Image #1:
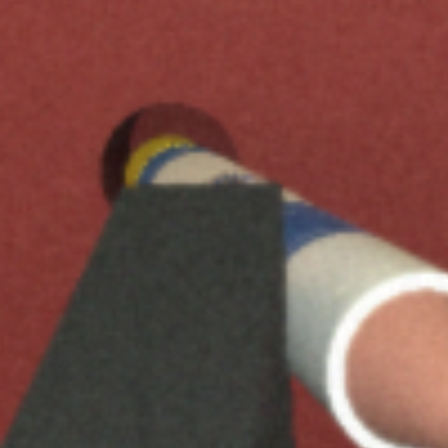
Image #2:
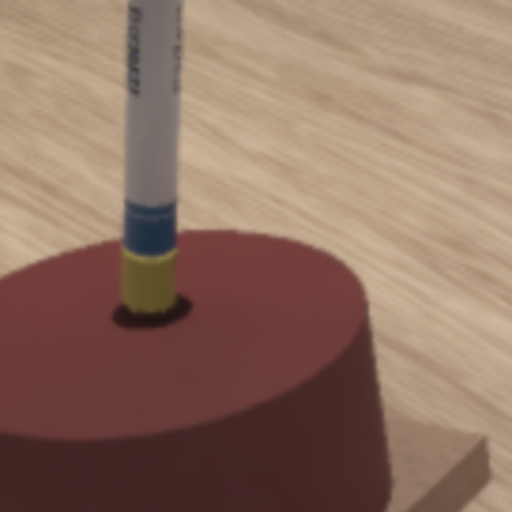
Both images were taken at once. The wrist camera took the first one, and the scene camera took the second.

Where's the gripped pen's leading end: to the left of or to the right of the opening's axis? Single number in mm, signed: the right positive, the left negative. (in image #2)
-0.4
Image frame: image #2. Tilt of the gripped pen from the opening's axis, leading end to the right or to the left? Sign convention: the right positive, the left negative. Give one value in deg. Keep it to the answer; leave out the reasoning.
-10
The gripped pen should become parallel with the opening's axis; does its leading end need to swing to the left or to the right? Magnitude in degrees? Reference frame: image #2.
10° right
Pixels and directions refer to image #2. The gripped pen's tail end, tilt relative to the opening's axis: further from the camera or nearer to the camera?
nearer
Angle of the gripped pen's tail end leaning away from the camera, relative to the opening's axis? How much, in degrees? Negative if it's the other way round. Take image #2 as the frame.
-6
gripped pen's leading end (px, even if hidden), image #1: [169, 181]
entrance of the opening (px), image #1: [170, 172]
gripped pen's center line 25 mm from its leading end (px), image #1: [199, 204]
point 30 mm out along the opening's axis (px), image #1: [146, 199]
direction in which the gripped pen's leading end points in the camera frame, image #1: [-0.28, -0.09, 0.96]
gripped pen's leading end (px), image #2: [148, 302]
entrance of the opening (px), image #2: [152, 311]
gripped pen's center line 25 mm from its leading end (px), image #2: [150, 190]
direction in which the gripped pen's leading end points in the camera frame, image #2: [0.01, 0.89, 0.46]
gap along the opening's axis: 2.3 mm
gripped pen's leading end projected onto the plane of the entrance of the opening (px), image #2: [150, 312]
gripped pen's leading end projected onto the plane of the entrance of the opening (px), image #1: [170, 179]
